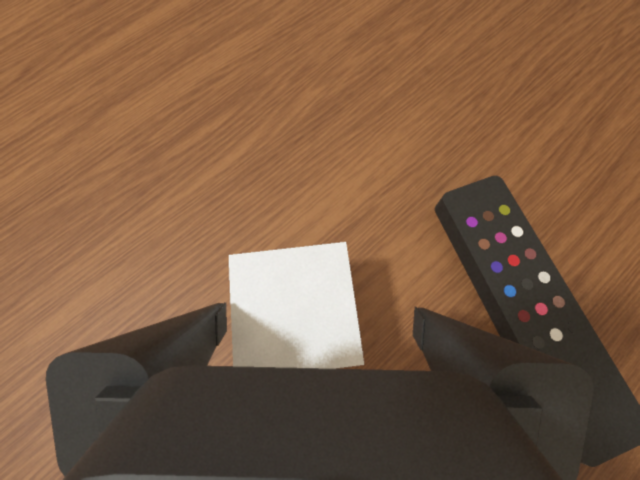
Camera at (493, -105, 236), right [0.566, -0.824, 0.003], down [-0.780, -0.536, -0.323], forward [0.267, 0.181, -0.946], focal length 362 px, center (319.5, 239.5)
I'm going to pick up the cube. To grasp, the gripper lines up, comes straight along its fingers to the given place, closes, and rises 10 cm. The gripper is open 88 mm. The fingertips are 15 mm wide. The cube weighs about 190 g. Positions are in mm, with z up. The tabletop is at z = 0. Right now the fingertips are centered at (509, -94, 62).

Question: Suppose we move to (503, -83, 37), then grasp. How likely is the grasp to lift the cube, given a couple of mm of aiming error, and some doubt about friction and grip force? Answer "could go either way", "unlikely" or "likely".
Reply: likely

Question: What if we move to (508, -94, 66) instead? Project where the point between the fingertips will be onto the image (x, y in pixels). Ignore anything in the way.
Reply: (318, 320)

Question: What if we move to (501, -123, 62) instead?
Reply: (362, 371)

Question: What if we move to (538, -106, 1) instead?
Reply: (361, 304)

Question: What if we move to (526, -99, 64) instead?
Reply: (349, 294)

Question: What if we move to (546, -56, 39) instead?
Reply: (302, 233)

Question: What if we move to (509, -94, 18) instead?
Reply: (319, 327)

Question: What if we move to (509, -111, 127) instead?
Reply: (368, 326)

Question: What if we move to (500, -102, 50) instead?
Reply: (324, 347)
